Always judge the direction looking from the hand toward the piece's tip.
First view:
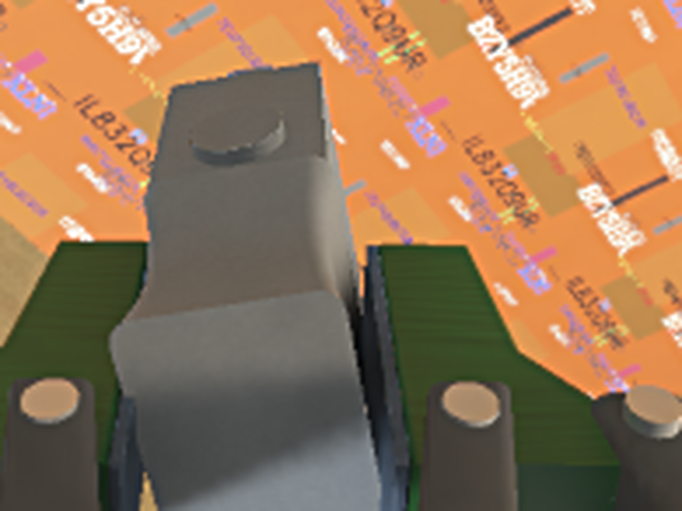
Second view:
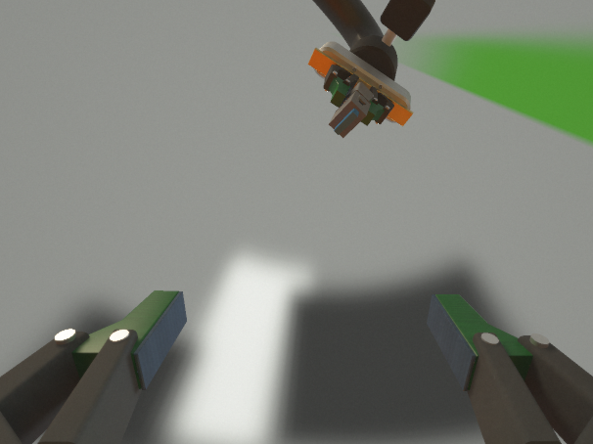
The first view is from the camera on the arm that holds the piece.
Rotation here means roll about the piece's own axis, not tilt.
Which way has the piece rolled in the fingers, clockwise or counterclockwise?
Counterclockwise
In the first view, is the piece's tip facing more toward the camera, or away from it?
Away
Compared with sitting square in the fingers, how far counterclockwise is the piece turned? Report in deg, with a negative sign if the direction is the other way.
12
